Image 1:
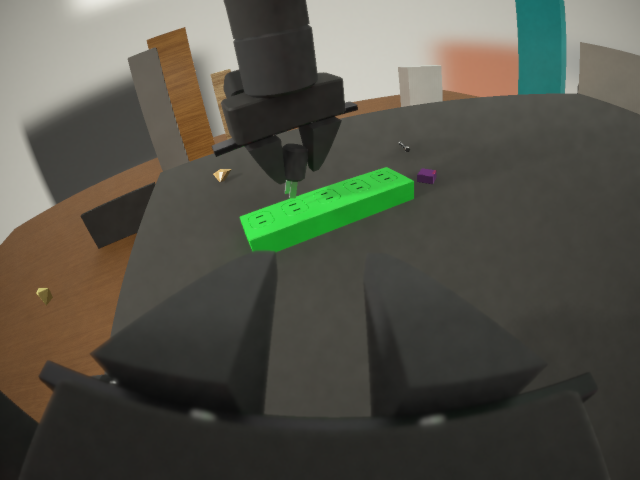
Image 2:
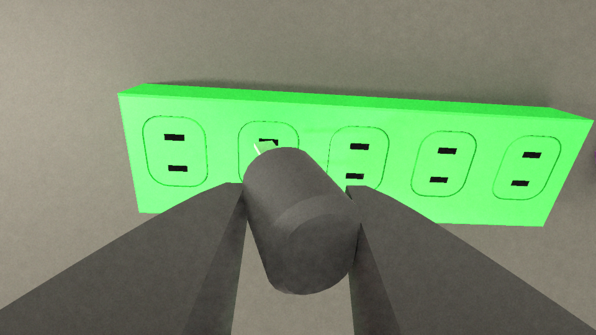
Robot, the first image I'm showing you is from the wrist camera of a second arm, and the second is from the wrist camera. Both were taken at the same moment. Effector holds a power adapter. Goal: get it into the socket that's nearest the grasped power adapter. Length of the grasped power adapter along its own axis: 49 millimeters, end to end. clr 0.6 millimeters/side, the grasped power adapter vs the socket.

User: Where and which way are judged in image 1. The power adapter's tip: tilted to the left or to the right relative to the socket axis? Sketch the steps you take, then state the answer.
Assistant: Tip at (289,195)
30 mm back along its center line: (293,166)
If it were straight, that would be at (283,167)
The difference has a component of 10.0 px to the right
At about 1.08 px/mm, that's 10.0 / 1.08 = 9.3 mm
Its rear end leans asin(9.3 / 30) = 18° that way, so its tip points to the left
Answer: left

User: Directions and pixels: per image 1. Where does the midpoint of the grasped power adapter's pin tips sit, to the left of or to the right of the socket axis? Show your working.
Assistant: Tip at (289,195), socket at (294,207)
Gap along the axis ≈ 11.5 mm
Pushed straight in, it lands at (292,206)
Its miss has a component of 2.1 px to the left
Scale that way ≈ 1.02 px/mm
Offset = 2.1 / 1.02 = 2.1 mm
Answer: left

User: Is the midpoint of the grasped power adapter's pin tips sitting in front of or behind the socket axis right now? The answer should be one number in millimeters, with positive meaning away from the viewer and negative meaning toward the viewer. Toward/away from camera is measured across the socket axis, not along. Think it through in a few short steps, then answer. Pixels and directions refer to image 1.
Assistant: Image 1: tip at (289,195), socket at (294,207)
Image 2: tip at (263,160), socket at (268,157)
Let g be the gap along the axis, d the offset away from image 1's camera, and s the offset to the right in image 1
s ≈ -2.0 mm
In image 1 it looks 11.7 mm out along the axis: 0.88 g + 0.47 d = 11.7
In image 2 it looks 1.1 mm out along the axis: 0.39 g - 0.91 d + 0.12 s = 1.1
Solving: g = 11.5 mm, d = 3.4 mm
Answer: +3.4

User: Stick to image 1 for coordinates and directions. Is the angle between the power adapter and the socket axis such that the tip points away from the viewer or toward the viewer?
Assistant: toward

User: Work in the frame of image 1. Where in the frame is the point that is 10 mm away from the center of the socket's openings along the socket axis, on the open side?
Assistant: (292,198)

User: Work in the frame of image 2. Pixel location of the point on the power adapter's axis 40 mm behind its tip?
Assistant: (304,229)

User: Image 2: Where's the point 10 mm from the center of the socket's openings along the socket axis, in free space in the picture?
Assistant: (266,168)

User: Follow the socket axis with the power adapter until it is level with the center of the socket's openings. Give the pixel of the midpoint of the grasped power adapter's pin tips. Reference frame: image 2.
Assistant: (265,148)

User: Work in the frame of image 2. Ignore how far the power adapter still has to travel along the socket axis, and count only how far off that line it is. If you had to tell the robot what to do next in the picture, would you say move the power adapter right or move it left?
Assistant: I'd say move it right.
